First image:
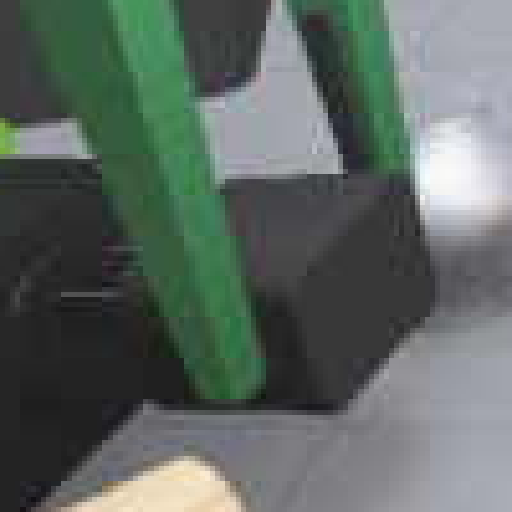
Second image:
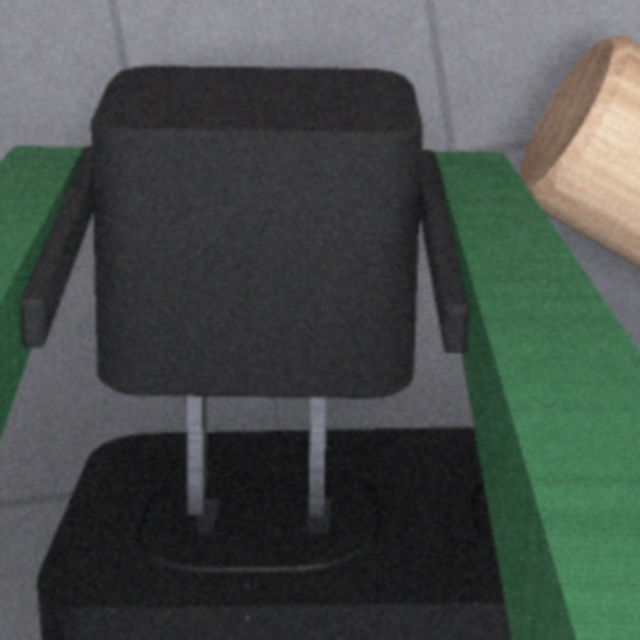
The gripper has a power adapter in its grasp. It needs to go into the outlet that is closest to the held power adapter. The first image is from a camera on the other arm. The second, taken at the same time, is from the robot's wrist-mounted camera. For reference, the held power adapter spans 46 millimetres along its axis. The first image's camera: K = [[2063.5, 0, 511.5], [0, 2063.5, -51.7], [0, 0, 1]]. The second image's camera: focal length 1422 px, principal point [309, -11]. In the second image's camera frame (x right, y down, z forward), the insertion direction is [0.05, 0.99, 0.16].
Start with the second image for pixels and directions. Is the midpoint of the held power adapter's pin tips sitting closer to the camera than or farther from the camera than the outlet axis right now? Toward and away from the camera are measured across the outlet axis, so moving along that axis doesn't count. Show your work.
The second image: tip at [256, 500], outlet at [260, 515]
The first image: tip at [90, 291], outlet at [70, 320]
Let g be the gap along the axis, d the offset away from the second image's camera, and s the offset to the right in the second image
s ≈ -0.3 mm
In the second image it looks 1.6 mm out along the axis: 0.87 g + 0.49 d = 1.6
In the first image it looks -3.9 mm across the axis (down is positive): 0.81 d + 0.59 s = -3.9
Solving: g = 4.4 mm, d = -4.6 mm
Final answer: closer

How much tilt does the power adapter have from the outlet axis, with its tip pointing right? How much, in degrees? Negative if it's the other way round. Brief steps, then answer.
Tip at [256, 500]
30 mm back along its center line: [258, 241]
If it were straight, that would be at [240, 232]
The difference has a component of 16.7 px right
At about 9.73 px/mm, that's 16.7 / 9.73 = 1.7 mm
Its tail end leans asin(1.7 / 30) = 3° that way, so its tip points left
Final answer: -3

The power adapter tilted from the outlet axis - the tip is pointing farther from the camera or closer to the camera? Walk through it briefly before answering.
If it were straight, the power adapter would be seen about 61° from end-on
It's seen about 56° from end-on
Its tail end leans 61 - 56 = 5° closer to the camera, so its tip points farther from the camera
Final answer: farther
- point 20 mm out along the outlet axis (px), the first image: [194, 326]
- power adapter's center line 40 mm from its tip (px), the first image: [334, 289]
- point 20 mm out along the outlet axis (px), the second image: [250, 345]
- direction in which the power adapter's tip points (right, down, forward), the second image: [-0.01, 0.97, 0.25]
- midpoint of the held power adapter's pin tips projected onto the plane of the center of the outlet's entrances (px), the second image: [259, 538]
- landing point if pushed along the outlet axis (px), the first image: [63, 290]
